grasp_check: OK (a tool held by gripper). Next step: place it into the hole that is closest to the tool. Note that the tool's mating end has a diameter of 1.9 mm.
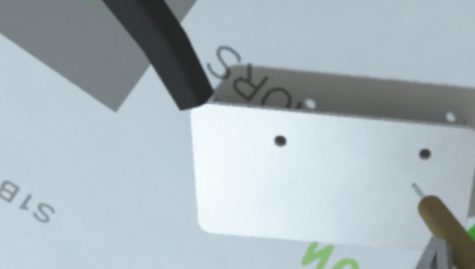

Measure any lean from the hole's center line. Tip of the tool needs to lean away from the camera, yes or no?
No
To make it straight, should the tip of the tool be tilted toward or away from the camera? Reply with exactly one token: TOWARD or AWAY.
TOWARD
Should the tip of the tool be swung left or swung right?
It should be swung right.
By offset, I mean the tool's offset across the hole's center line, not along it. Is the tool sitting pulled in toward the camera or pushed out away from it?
Pulled in toward the camera, 4 mm.
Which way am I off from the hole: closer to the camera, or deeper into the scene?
Closer to the camera.
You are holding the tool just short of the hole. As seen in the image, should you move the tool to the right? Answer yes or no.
Yes
